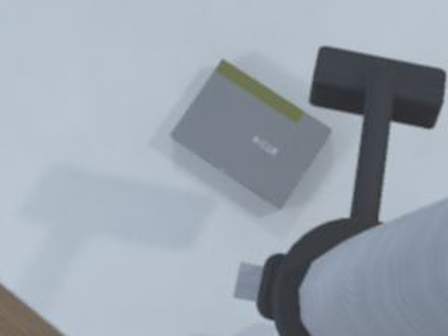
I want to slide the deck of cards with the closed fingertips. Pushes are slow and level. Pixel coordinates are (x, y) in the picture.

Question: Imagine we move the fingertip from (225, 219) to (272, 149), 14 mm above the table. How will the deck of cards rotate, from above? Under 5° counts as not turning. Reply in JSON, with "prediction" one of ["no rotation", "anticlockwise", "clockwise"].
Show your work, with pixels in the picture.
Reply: In the picture, it goes mostly up.
The center of mass is at (251, 134).
The push's line passes right of the center of mass.
Pushing up, right of the center of mass, turns it counterclockwise.
Answer: {"prediction": "anticlockwise"}
